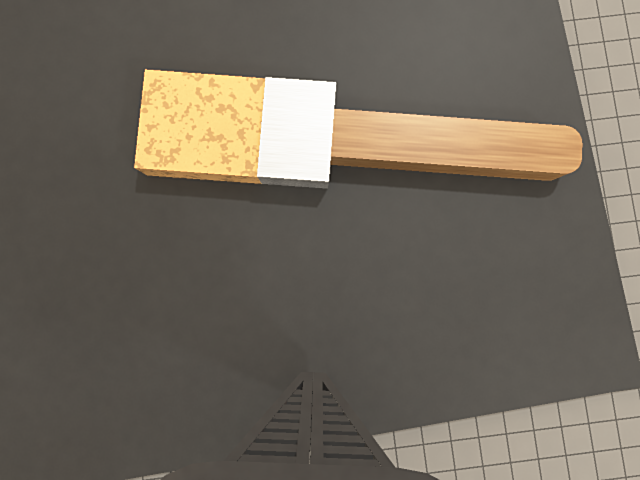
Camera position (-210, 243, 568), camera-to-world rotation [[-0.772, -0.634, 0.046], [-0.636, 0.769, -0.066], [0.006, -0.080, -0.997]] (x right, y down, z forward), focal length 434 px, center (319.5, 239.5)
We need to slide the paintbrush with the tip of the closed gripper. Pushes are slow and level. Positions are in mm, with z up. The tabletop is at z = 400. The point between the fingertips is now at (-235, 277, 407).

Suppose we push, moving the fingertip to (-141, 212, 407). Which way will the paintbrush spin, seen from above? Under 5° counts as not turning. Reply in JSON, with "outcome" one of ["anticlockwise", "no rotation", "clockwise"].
{"outcome": "clockwise"}

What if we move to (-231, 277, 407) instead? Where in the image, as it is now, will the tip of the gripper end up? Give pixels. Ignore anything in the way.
(303, 382)

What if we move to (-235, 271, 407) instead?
(322, 377)

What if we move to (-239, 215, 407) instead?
(425, 266)

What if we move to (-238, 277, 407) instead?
(317, 394)
